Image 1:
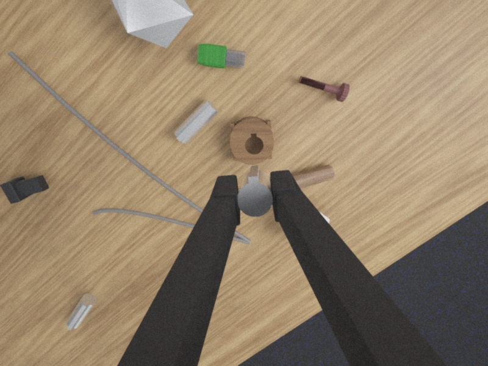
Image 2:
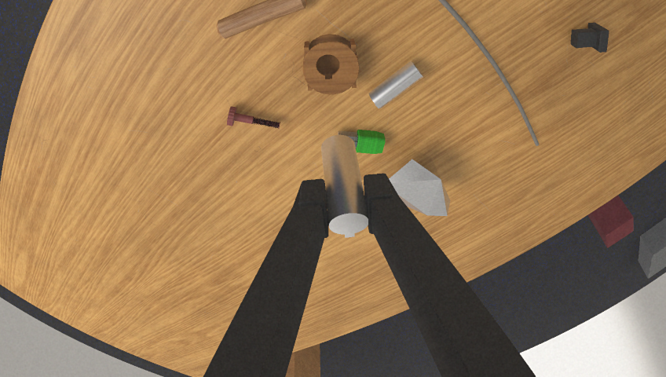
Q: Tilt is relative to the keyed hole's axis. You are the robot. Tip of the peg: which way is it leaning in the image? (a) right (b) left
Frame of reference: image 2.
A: b
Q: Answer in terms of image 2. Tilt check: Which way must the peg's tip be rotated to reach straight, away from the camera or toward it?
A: The tip must be rotated 10° away from the camera.
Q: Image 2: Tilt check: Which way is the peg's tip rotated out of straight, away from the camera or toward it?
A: The tip is rotated 10° toward the camera.
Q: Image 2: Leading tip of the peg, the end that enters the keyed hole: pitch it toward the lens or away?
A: Away
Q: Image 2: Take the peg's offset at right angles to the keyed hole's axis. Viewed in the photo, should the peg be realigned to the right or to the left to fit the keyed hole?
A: Left
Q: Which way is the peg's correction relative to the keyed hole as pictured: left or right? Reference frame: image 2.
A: Left
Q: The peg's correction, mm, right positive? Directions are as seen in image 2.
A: -2.0 mm
